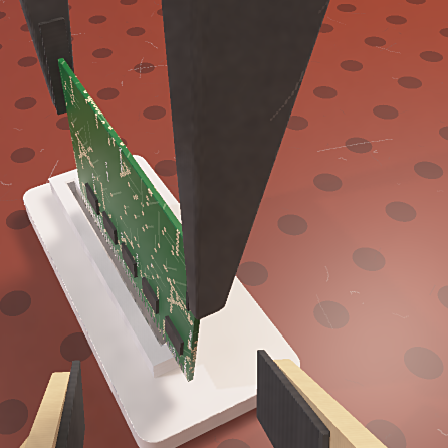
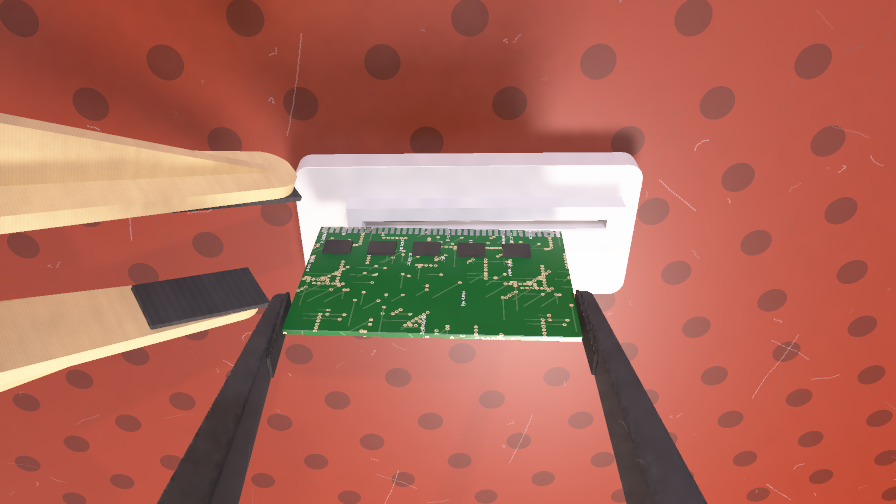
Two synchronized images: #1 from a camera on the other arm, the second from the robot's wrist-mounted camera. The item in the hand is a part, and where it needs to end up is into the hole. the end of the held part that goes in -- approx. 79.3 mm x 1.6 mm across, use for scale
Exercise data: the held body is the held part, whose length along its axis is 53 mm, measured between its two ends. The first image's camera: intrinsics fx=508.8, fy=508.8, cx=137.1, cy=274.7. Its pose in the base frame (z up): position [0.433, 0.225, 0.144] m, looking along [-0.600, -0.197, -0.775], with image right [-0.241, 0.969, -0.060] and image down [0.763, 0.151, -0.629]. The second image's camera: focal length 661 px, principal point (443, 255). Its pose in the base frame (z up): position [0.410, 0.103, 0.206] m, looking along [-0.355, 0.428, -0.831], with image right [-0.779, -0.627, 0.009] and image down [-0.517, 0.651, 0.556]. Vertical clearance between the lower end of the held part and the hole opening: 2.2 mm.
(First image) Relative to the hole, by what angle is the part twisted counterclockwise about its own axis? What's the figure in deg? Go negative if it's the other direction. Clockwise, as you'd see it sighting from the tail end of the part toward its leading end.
0
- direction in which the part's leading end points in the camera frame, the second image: [0.04, -0.56, 0.83]
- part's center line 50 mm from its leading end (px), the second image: (431, 328)
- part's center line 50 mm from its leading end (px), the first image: (119, 152)
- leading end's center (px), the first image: (130, 276)
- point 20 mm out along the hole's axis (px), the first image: (105, 206)
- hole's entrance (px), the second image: (485, 226)
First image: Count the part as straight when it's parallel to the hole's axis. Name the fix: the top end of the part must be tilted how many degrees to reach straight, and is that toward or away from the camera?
3 degrees away from the camera
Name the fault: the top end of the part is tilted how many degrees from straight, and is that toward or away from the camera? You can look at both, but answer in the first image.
3 degrees toward the camera
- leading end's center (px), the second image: (440, 230)
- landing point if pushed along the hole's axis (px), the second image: (440, 226)
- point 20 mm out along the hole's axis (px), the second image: (489, 259)
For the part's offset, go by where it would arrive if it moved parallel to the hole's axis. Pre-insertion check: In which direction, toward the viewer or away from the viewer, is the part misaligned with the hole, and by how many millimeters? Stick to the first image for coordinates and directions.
Toward the viewer, 14 mm
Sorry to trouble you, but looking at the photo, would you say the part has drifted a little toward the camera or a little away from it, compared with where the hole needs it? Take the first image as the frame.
toward
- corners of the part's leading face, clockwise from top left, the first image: (83, 200), (88, 199), (190, 374), (184, 376)
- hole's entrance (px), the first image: (111, 249)
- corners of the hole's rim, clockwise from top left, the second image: (364, 223), (606, 221), (605, 229), (365, 231)
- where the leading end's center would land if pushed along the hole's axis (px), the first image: (130, 280)
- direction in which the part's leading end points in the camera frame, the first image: [0.04, 0.59, 0.81]
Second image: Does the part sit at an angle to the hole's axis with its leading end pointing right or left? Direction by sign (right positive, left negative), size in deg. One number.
3
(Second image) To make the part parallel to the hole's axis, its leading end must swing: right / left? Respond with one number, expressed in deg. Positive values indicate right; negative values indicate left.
-3
